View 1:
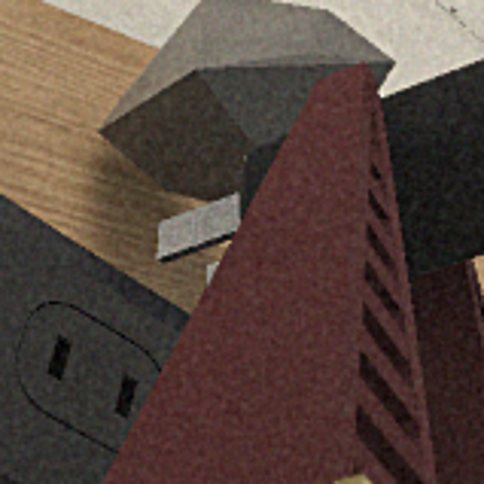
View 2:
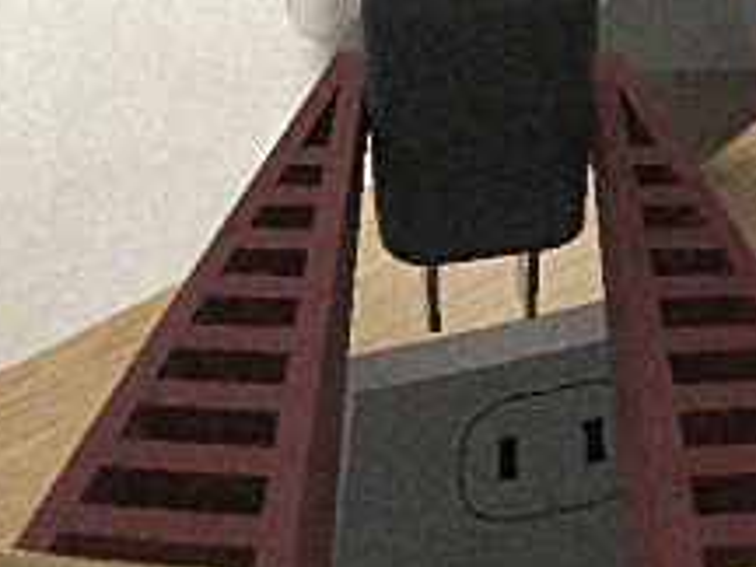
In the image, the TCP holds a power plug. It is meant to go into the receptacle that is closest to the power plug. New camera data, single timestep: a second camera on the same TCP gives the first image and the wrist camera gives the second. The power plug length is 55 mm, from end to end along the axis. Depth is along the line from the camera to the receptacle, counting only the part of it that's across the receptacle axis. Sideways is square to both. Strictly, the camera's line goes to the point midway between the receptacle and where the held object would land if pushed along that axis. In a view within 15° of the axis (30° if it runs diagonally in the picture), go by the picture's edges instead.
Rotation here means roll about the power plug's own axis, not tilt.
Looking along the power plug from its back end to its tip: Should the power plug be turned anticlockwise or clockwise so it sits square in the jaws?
clockwise
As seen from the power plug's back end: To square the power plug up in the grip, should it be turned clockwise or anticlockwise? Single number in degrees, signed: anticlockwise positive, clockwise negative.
-11
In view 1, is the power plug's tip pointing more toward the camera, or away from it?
away
